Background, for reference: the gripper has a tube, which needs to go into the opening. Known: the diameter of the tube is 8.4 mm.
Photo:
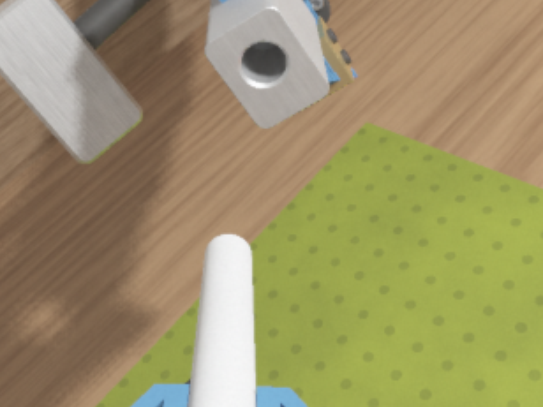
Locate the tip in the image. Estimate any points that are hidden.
(228, 256)

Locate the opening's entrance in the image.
(264, 64)

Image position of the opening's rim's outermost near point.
(264, 43)

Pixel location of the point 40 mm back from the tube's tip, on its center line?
(223, 383)

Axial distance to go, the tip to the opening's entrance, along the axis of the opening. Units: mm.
45 mm

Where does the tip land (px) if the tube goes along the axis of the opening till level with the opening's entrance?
(232, 134)

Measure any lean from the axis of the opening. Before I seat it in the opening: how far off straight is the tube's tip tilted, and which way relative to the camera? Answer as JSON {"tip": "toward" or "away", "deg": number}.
{"tip": "away", "deg": 14}

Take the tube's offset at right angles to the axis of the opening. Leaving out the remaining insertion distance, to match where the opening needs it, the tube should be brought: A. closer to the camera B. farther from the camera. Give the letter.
A

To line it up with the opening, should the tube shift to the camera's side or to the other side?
the camera's side

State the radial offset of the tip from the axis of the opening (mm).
19 mm
